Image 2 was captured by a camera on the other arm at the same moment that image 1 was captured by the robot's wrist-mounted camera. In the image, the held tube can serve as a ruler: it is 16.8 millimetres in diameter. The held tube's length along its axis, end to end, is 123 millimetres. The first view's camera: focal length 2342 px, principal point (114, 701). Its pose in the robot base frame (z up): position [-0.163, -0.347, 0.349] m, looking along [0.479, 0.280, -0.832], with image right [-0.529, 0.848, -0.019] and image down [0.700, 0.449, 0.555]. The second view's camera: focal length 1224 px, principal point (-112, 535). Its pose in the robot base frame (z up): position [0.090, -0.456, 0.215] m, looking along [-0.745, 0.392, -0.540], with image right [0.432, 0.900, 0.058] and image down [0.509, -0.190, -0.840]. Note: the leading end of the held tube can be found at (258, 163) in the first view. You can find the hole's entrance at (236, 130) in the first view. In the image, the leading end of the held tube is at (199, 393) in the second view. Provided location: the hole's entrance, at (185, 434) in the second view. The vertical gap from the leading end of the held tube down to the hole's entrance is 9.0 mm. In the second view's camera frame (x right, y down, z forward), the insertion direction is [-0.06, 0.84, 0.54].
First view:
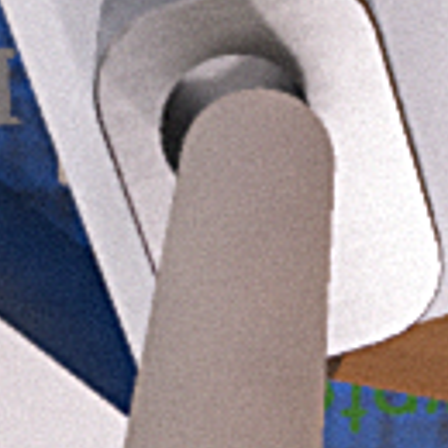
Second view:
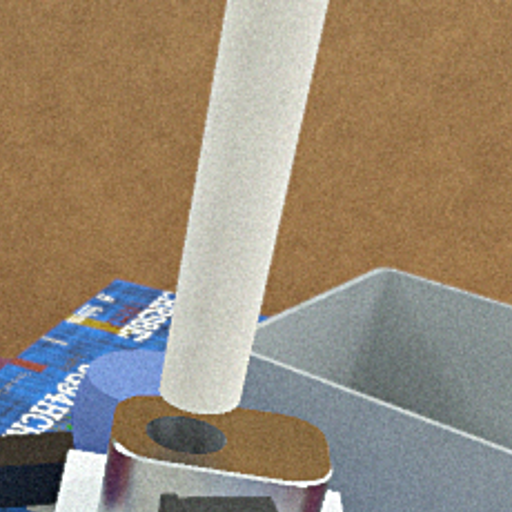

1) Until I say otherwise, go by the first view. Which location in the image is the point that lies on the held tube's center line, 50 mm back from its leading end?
(233, 365)

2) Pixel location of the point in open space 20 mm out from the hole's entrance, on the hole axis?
(240, 197)

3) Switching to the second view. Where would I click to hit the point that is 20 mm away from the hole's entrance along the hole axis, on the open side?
(204, 348)

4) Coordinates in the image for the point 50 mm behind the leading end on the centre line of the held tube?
(245, 161)

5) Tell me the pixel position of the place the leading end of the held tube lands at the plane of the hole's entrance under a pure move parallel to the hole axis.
(191, 431)

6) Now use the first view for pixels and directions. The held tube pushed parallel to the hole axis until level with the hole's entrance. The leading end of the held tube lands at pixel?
(255, 134)

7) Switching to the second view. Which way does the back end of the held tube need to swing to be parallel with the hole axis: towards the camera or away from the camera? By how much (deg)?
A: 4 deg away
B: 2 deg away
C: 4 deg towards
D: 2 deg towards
A

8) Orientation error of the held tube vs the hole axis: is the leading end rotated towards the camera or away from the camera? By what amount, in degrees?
away, 4 deg

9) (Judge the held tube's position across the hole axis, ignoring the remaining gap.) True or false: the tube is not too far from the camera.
False

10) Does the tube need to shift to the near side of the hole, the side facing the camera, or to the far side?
near

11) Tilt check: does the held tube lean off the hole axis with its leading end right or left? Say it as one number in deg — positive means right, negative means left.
+1

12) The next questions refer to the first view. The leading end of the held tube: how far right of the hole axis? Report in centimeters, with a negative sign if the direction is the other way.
+0.21
